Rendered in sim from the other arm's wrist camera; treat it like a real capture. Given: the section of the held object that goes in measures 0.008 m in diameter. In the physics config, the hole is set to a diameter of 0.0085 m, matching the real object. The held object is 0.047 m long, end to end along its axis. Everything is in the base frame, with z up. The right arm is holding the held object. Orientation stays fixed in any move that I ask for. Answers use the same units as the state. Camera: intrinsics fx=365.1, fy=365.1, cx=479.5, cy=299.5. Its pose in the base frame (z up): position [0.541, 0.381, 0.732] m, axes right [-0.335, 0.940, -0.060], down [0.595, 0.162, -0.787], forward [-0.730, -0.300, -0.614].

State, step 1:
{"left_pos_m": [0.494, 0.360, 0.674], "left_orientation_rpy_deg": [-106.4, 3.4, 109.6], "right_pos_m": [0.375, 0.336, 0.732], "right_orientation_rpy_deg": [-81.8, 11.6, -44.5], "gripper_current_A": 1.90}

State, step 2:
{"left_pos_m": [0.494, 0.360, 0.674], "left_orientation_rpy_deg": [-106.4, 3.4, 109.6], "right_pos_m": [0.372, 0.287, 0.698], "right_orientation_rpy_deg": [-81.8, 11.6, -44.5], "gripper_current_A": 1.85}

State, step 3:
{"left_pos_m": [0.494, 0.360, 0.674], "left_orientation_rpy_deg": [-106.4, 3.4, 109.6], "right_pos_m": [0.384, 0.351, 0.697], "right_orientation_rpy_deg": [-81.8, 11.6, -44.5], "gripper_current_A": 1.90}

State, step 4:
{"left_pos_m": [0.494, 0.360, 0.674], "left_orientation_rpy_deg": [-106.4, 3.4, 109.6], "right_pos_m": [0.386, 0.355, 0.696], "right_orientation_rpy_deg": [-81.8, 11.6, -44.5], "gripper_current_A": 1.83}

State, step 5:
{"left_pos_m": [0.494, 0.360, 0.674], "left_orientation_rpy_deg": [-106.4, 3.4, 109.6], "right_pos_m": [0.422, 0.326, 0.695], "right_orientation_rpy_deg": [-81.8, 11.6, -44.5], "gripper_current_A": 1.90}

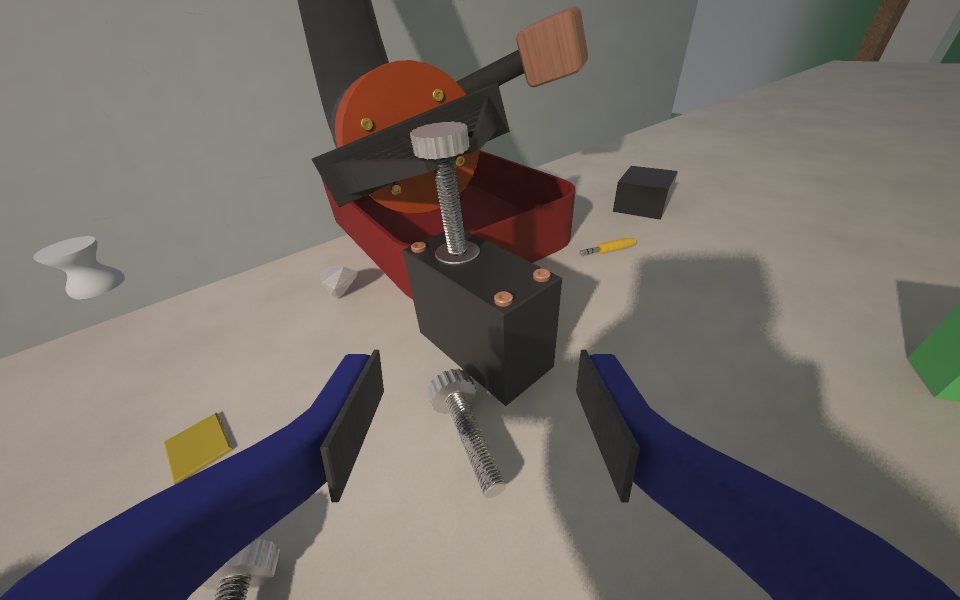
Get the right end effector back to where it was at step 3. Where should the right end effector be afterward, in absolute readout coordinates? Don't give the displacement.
[0.384, 0.351, 0.697]

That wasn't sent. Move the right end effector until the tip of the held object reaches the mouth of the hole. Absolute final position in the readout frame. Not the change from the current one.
[0.418, 0.324, 0.692]

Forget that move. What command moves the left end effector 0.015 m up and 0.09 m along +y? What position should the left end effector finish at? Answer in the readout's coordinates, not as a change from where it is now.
[0.494, 0.450, 0.689]

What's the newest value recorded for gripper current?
1.90 A
